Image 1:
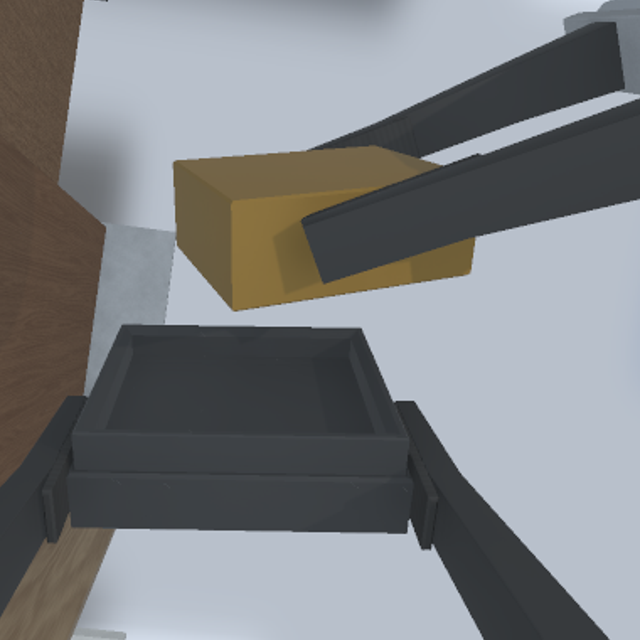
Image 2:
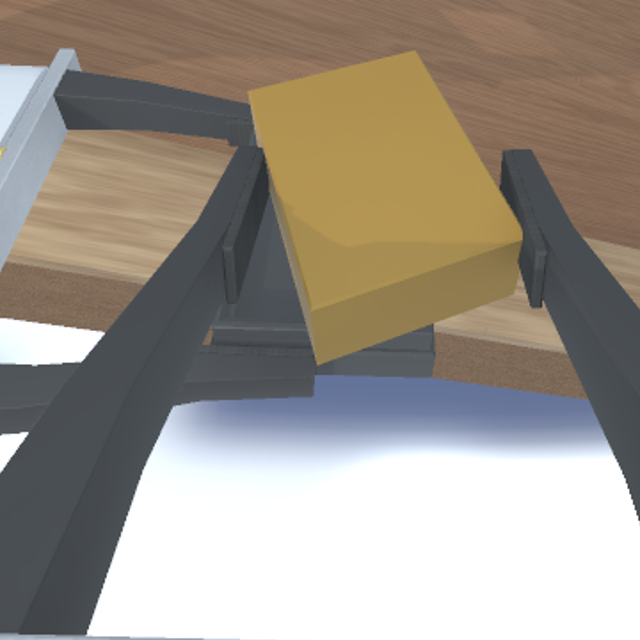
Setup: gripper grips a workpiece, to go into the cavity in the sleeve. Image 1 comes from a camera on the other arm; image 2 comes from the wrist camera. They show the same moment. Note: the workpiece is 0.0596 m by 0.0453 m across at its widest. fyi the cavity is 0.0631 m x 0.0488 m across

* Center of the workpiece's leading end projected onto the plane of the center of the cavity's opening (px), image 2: [370, 268]
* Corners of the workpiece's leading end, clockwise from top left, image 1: [179, 248], [368, 225], [466, 275], [234, 311]
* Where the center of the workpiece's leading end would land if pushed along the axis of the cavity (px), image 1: [308, 350]
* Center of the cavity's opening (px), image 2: [331, 209]
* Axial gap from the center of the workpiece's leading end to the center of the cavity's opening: 25.4 mm
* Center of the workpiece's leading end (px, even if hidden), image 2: [373, 215]
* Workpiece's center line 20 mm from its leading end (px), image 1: [316, 182]
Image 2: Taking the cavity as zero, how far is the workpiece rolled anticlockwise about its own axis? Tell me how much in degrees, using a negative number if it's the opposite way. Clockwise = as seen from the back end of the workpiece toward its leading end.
20
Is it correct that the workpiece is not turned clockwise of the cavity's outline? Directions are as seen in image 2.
Yes
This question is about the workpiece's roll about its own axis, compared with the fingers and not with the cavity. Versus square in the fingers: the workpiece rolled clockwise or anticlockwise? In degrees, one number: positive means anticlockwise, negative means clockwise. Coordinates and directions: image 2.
20
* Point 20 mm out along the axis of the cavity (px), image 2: [330, 167]
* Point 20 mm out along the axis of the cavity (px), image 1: [242, 296]
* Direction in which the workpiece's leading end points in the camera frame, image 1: [0.01, 0.93, 0.38]
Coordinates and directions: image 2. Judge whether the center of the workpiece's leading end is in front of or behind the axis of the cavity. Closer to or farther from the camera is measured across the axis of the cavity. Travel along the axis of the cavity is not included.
In front
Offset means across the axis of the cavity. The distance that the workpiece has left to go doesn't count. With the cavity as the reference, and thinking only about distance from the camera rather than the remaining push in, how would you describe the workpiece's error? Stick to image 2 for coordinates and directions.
Closer to the camera than the target
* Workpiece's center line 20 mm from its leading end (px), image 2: [372, 164]
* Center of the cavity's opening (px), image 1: [240, 371]
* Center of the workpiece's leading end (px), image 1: [313, 260]
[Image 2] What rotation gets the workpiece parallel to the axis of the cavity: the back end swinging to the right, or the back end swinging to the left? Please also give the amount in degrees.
Right, 2°
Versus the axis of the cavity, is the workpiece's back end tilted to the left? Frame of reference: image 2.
Yes
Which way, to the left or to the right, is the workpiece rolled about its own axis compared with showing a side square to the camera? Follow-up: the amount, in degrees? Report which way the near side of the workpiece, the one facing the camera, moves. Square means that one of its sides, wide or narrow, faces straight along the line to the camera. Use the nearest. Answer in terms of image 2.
Right, 19°
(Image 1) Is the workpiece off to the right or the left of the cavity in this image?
The right
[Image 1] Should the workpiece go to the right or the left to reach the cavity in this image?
The left
